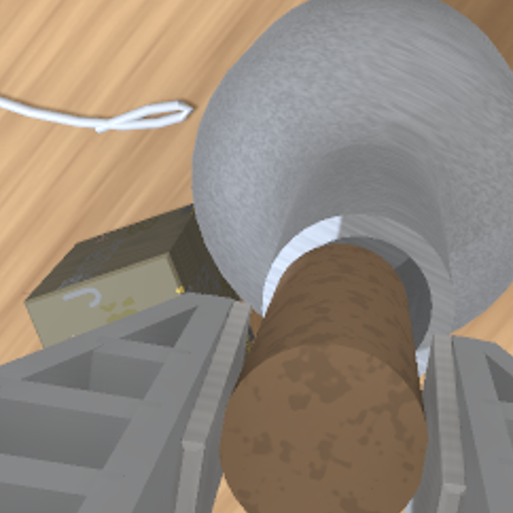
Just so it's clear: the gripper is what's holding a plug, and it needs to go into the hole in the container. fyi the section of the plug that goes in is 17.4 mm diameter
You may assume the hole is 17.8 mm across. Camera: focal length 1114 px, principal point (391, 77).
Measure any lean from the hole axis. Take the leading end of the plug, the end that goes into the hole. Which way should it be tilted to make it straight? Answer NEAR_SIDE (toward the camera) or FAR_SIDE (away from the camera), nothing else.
NEAR_SIDE

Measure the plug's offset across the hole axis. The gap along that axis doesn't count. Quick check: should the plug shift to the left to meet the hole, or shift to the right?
It should shift to the right.
